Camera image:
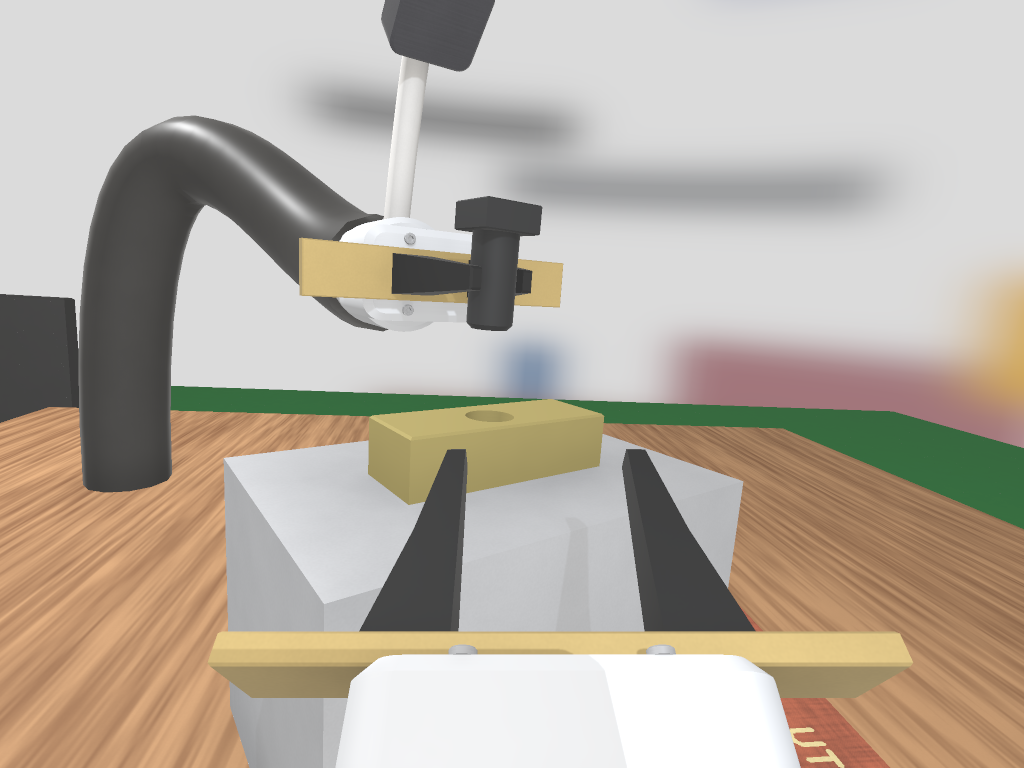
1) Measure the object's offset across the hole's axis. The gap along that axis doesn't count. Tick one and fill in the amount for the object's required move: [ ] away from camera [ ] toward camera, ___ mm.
Away from camera, 10 mm

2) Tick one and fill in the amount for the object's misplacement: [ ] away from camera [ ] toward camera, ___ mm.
Toward camera, 10 mm

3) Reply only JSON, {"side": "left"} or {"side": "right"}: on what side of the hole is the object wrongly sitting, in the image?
{"side": "left"}
